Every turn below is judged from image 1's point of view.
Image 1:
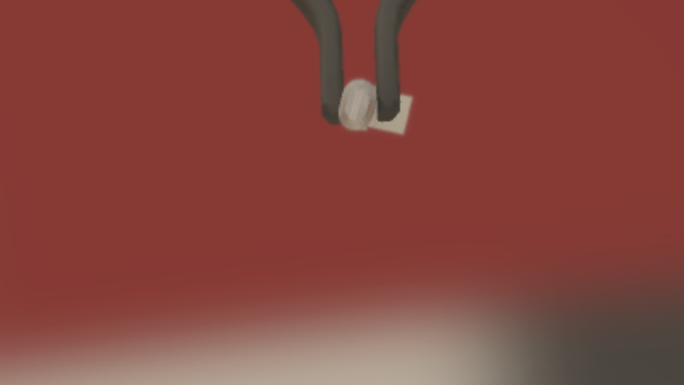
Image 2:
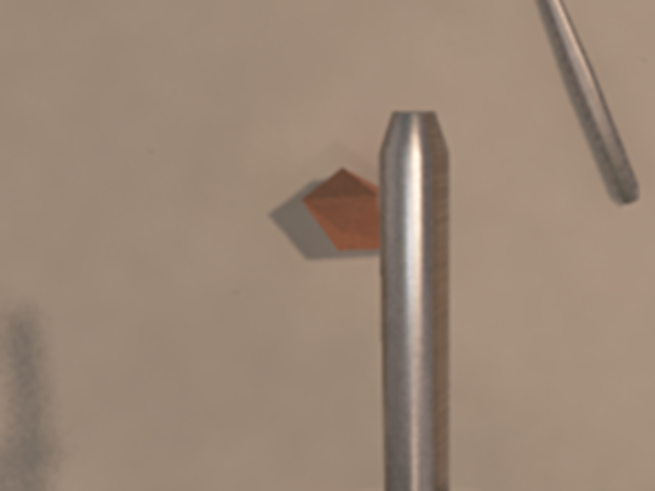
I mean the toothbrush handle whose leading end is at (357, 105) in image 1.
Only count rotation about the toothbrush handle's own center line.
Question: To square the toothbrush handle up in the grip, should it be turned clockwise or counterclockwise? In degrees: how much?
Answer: 15° counterclockwise
